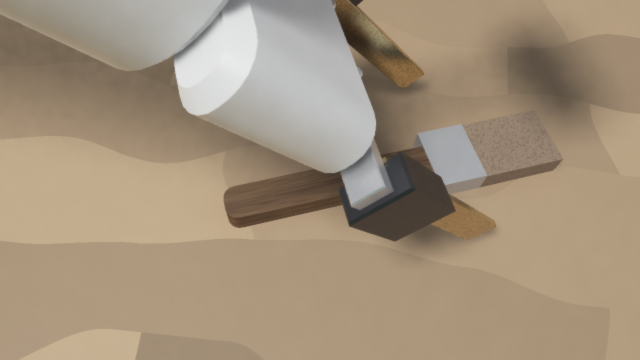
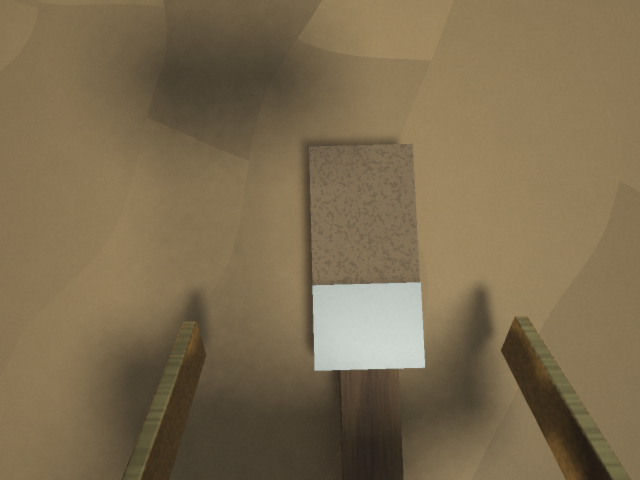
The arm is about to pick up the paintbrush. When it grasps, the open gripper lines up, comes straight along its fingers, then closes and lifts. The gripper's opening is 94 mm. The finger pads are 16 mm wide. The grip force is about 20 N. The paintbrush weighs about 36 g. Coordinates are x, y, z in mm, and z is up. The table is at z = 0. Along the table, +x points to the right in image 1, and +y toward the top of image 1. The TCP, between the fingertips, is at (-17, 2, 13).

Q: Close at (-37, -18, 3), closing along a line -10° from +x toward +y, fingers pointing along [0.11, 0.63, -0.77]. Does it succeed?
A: No.
